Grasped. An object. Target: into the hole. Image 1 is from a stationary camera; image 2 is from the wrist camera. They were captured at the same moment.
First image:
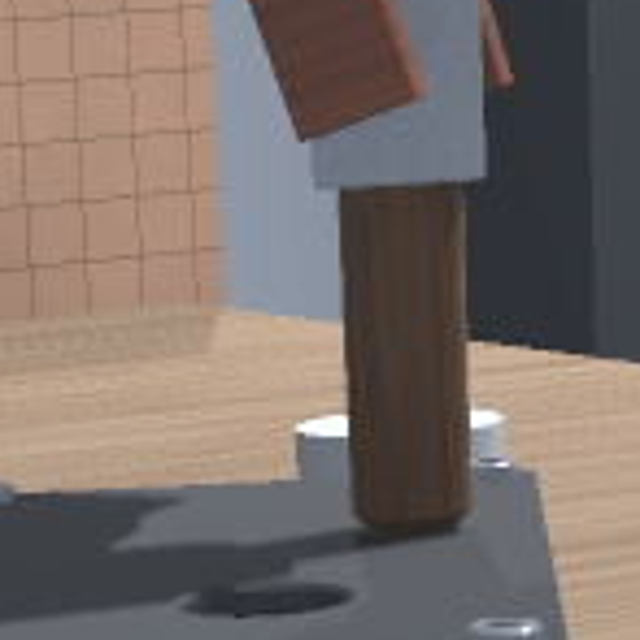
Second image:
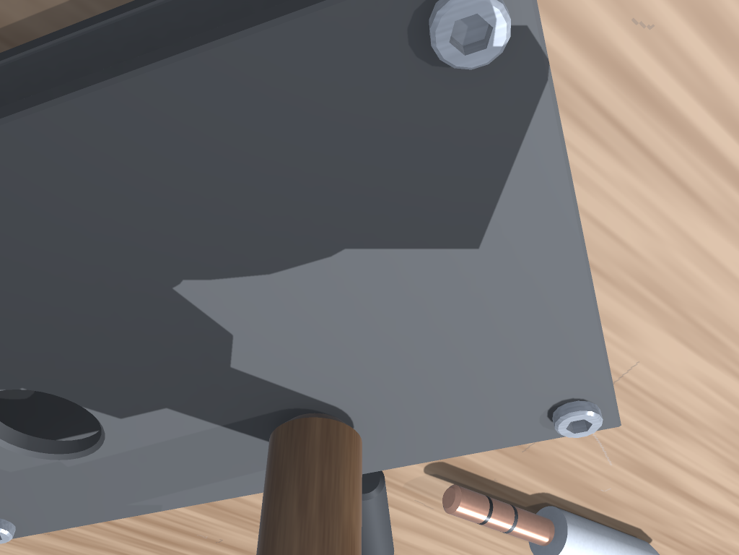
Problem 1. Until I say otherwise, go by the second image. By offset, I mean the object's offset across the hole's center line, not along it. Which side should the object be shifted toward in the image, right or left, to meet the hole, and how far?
Left, 36.8 mm
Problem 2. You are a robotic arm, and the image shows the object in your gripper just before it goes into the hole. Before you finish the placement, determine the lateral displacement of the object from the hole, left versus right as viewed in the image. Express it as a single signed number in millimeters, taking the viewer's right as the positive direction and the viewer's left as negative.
+36.8 mm
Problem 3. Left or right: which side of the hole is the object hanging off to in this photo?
right
